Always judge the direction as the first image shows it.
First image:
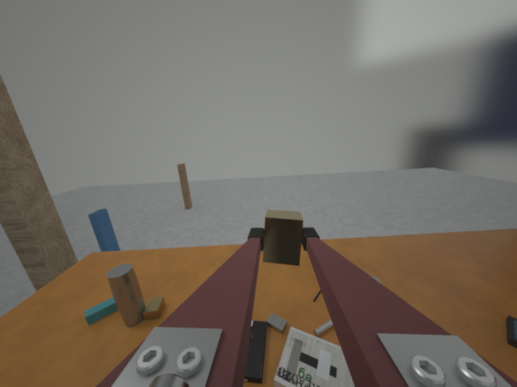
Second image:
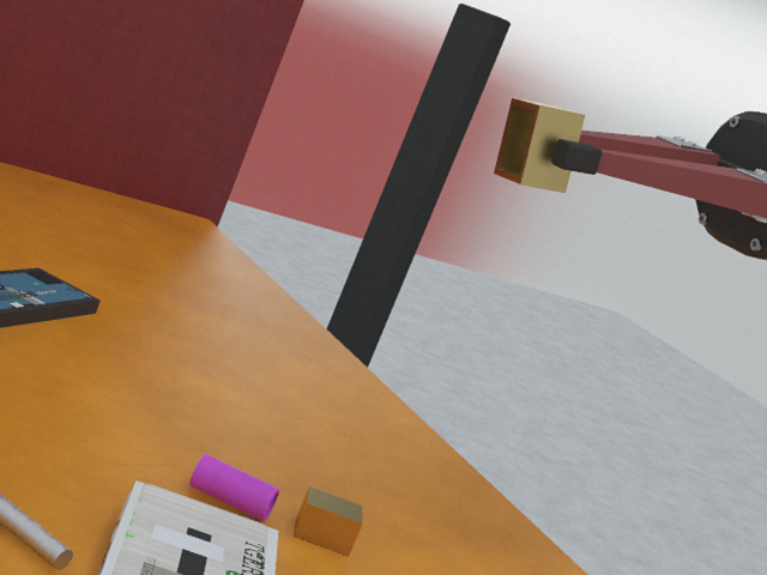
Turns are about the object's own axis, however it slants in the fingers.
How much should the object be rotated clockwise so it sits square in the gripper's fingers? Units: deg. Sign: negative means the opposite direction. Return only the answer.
-5

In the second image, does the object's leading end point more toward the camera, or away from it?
toward
